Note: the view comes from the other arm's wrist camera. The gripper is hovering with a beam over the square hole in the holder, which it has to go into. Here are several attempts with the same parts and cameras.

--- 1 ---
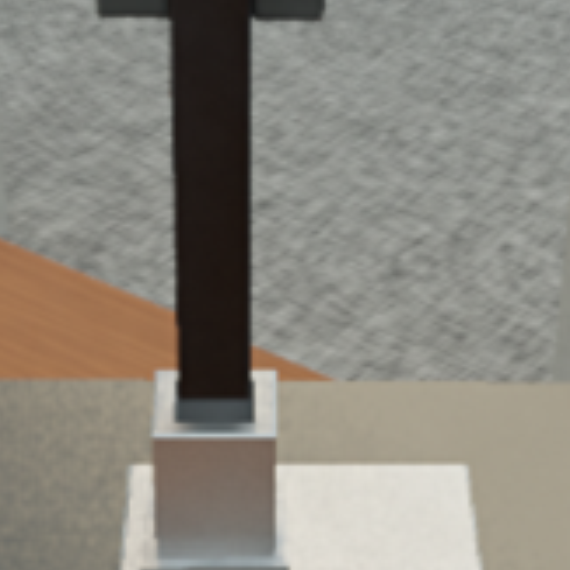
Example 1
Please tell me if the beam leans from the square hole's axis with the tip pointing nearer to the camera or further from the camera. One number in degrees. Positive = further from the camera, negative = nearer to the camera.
0
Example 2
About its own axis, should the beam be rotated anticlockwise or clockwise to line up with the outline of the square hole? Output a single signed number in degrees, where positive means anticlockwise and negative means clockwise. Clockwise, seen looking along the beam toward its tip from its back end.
0
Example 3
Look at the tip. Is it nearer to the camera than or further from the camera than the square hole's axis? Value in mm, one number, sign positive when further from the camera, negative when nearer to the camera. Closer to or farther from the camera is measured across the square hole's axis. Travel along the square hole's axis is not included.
0
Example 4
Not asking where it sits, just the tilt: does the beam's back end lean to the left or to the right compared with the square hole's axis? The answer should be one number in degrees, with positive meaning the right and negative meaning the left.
0
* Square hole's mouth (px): (215, 401)

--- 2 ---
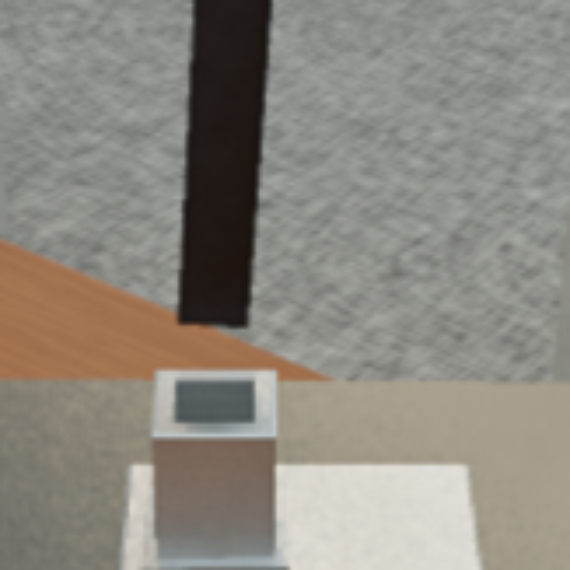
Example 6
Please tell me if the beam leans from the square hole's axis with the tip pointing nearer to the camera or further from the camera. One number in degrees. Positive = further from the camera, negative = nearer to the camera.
0
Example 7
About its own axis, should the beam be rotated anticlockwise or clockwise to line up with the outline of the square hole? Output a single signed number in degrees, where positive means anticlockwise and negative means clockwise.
0
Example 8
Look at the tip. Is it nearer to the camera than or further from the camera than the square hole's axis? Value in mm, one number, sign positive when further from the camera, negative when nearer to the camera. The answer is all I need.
9
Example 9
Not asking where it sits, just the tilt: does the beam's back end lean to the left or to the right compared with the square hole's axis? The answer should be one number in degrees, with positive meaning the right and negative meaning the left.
4
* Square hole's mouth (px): (215, 401)

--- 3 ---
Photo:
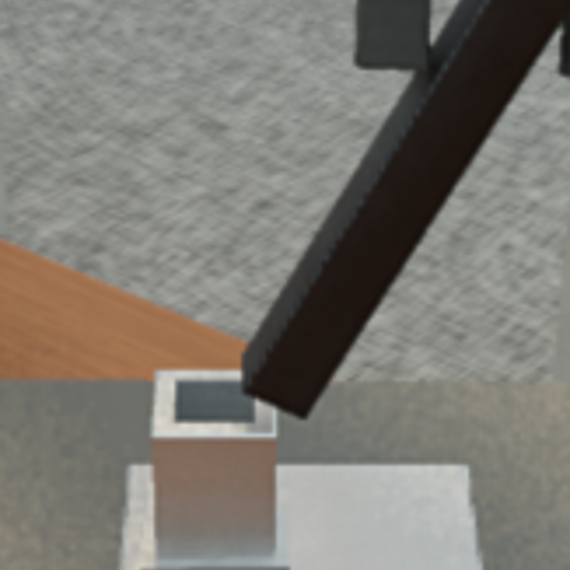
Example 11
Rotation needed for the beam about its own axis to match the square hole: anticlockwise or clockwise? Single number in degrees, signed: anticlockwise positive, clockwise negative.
0
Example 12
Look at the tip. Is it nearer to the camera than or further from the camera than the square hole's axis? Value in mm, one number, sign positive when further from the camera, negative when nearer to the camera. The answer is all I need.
-3
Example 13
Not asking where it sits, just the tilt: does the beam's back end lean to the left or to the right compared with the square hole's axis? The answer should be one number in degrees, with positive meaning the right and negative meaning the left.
27
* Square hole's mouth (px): (215, 401)

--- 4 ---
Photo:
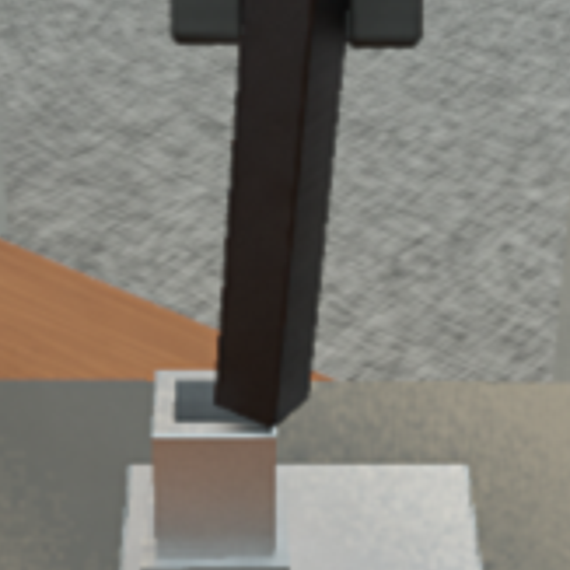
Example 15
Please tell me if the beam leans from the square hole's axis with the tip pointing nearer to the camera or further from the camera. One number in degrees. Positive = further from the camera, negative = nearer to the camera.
2
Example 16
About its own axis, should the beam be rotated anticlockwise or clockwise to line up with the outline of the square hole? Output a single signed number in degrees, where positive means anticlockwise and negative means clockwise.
32
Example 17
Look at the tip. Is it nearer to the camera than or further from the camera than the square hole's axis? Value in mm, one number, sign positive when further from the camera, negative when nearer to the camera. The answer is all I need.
-4
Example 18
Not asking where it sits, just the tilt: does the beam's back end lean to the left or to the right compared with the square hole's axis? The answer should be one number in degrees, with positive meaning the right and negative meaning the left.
4
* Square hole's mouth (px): (215, 401)

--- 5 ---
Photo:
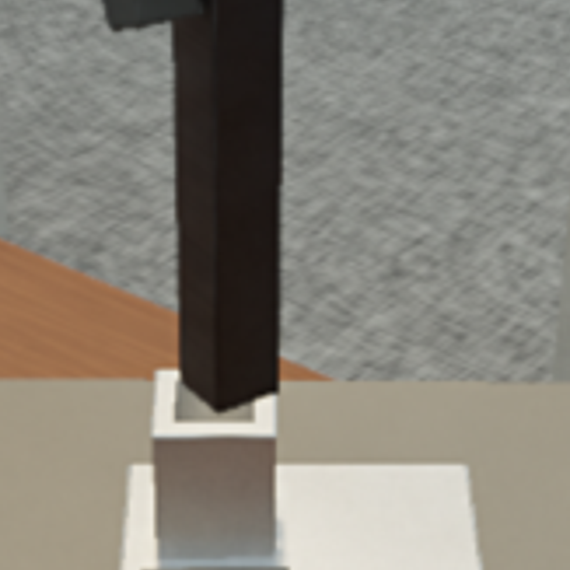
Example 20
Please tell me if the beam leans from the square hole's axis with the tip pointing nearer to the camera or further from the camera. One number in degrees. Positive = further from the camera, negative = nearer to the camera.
0
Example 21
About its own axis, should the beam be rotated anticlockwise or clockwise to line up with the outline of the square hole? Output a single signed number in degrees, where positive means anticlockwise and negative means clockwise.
-33
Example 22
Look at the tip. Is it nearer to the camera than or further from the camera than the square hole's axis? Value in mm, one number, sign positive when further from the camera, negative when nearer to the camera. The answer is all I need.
-11
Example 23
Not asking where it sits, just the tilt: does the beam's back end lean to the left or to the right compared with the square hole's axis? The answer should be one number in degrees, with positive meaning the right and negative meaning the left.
0
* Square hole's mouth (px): (215, 401)

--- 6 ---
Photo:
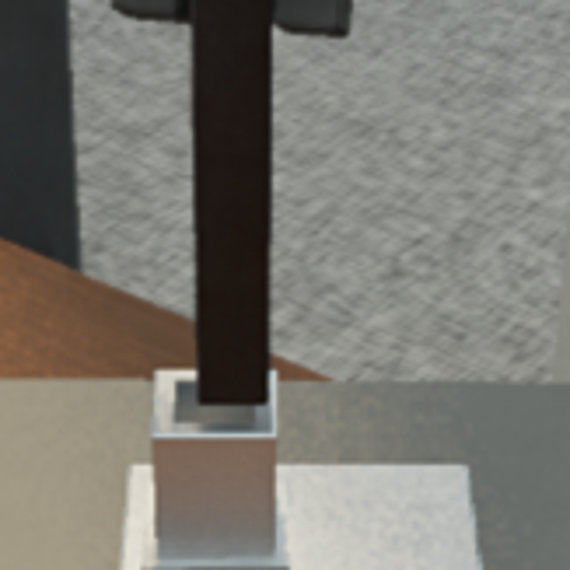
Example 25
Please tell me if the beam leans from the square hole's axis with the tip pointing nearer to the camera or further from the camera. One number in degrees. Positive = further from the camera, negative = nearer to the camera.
0
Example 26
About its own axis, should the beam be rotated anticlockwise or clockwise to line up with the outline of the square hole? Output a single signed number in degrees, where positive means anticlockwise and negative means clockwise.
-3
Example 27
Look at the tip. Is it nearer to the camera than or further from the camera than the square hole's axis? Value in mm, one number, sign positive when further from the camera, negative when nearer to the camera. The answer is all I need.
-1
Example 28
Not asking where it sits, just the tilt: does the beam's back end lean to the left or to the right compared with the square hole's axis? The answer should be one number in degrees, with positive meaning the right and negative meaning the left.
0
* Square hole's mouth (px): (215, 401)

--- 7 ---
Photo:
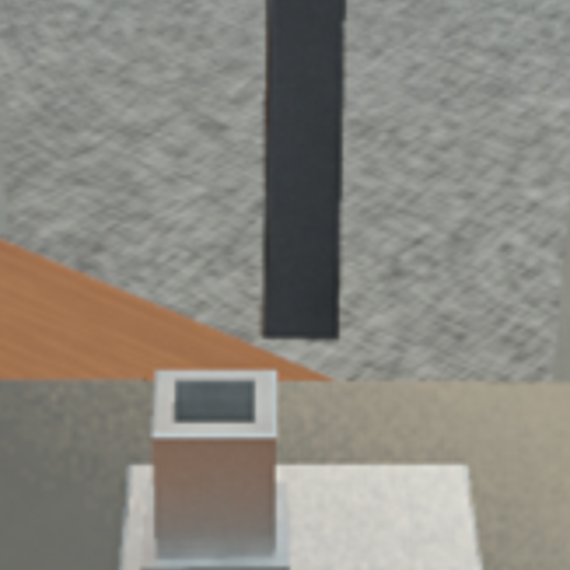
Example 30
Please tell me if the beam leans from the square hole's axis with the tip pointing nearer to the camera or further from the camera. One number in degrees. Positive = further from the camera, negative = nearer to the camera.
-30
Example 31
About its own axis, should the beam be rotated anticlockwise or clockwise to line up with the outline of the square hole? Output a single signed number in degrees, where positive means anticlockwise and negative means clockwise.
-3
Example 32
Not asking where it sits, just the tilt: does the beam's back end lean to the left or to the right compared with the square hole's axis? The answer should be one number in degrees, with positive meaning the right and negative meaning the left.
1
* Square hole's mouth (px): (215, 401)

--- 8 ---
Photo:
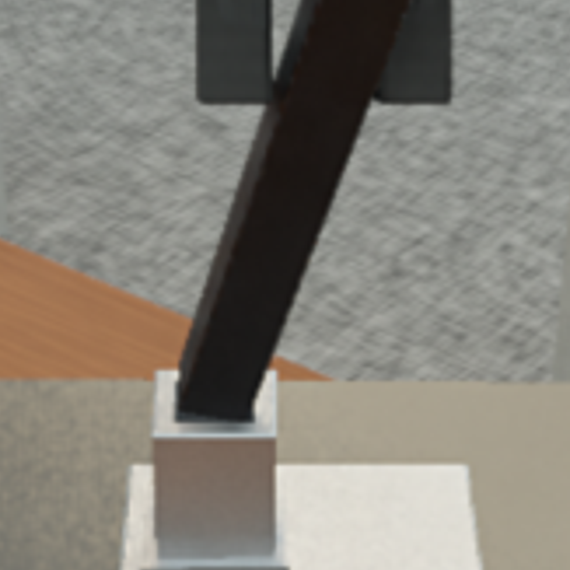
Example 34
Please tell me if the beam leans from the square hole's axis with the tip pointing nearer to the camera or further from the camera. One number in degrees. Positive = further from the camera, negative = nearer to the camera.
16
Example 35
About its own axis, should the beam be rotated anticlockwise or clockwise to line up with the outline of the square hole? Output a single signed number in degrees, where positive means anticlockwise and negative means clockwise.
-2
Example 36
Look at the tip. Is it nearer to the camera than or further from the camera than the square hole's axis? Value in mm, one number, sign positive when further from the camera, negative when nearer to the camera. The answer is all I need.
-2
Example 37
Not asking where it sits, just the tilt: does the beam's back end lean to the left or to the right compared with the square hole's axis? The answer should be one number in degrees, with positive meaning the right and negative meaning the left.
14
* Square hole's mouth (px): (215, 401)
